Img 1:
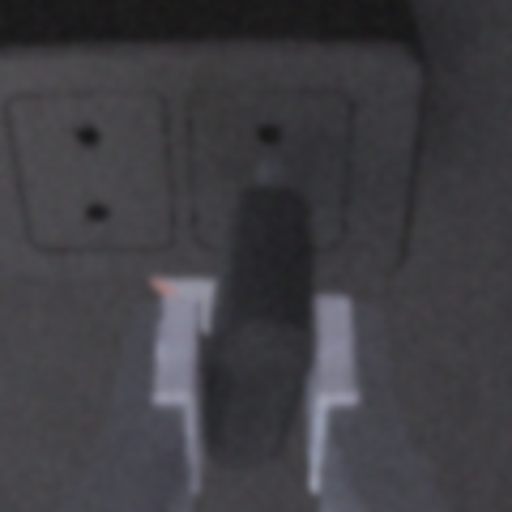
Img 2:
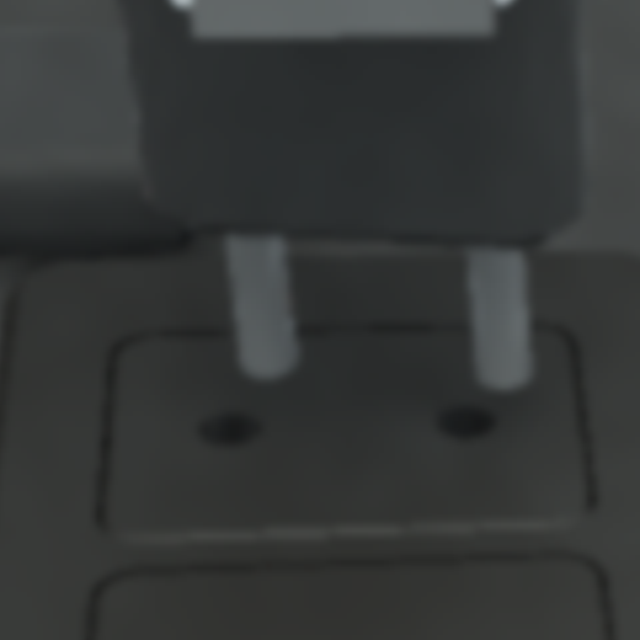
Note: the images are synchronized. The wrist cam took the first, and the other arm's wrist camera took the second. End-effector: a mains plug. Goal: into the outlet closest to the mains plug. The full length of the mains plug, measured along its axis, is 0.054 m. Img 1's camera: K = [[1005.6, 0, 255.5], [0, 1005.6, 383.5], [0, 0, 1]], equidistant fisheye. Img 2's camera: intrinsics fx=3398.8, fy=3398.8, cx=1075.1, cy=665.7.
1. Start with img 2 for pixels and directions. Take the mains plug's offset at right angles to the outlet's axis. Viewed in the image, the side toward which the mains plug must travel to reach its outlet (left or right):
Left
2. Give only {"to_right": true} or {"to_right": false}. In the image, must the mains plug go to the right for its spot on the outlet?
{"to_right": false}
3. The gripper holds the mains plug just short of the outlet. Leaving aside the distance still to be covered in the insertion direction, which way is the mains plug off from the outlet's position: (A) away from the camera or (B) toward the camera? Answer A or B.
B
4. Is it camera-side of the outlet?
Yes.
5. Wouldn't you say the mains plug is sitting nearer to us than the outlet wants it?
Yes
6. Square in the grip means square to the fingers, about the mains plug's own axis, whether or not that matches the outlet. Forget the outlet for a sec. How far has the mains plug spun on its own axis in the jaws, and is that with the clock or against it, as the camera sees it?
11 degrees with the clock
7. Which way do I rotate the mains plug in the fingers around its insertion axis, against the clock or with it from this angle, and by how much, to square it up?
Against the clock, 11°
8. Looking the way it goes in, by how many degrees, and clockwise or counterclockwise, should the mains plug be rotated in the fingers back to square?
It should be rotated 11° counterclockwise back to square.
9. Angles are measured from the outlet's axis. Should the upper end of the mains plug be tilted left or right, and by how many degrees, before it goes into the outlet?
Right, 2 degrees
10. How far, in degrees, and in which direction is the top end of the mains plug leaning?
2° to the left
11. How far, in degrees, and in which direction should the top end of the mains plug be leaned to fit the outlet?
2° to the right
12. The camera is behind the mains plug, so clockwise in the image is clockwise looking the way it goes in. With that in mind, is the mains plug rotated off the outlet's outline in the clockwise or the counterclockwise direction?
It's rotated off in the clockwise direction.
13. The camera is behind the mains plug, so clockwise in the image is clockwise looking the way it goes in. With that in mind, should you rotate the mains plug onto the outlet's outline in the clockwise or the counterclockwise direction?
Rotate it in the counterclockwise direction.
